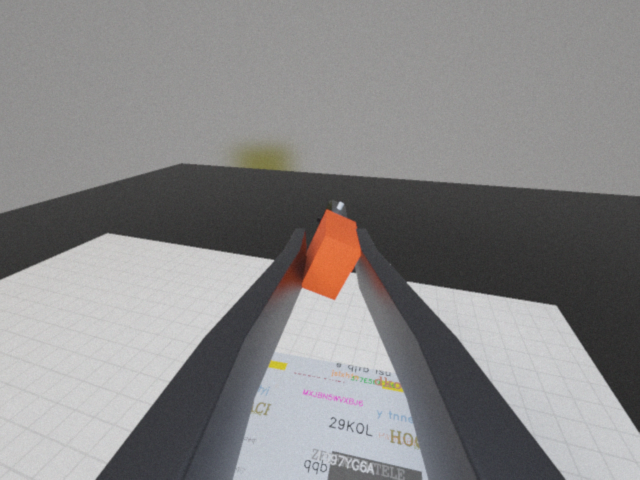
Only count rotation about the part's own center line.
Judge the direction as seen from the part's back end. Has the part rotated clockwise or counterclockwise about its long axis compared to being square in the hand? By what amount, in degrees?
25° clockwise
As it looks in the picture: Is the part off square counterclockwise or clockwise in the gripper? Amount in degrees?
25° clockwise
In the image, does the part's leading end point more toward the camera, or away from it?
Away
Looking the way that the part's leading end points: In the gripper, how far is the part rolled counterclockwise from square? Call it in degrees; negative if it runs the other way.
-25
